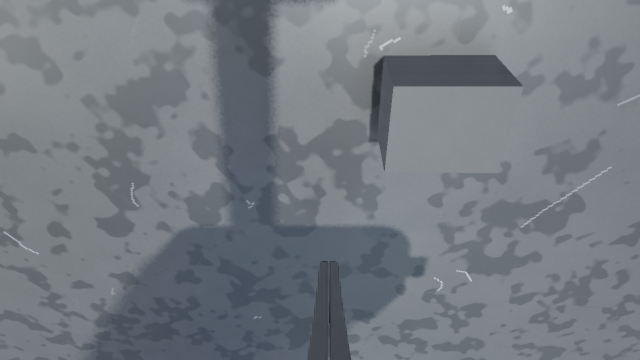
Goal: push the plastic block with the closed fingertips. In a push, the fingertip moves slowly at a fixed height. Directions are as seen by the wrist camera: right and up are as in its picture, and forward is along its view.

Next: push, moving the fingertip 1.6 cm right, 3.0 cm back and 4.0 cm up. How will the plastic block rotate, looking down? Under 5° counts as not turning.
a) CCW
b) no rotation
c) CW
c

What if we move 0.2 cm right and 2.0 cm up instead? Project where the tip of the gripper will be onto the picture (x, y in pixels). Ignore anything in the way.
(333, 203)

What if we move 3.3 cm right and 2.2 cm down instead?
(435, 338)
